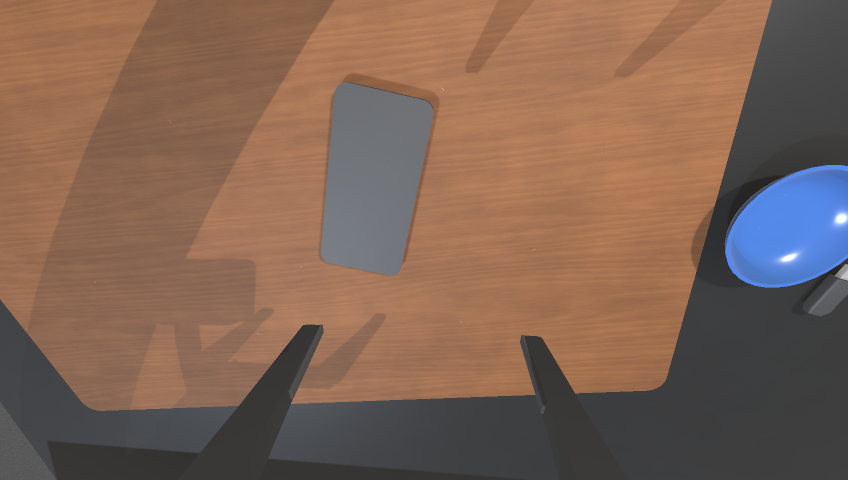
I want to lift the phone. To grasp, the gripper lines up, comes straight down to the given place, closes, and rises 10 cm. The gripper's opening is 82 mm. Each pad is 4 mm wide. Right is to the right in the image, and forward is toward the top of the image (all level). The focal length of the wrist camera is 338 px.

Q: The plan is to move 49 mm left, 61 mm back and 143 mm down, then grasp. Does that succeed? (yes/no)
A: no

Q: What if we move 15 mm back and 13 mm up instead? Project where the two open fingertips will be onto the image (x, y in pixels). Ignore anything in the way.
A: (317, 379) and (522, 391)
